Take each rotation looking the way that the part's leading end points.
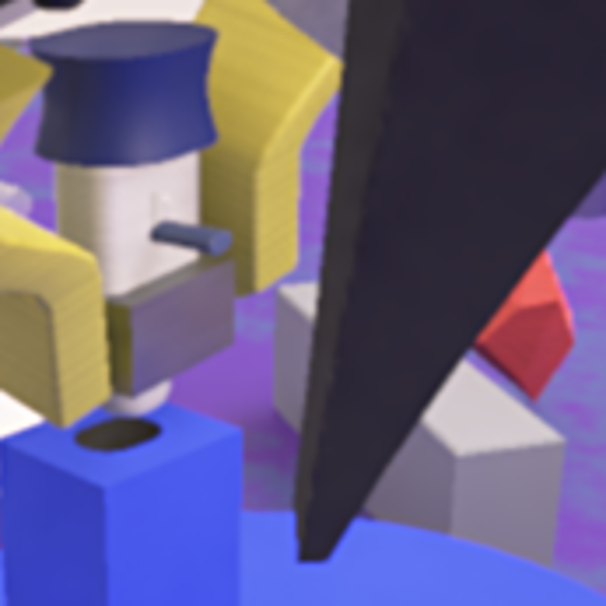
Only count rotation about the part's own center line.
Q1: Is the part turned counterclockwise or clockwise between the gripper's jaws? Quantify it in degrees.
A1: 9 degrees counterclockwise
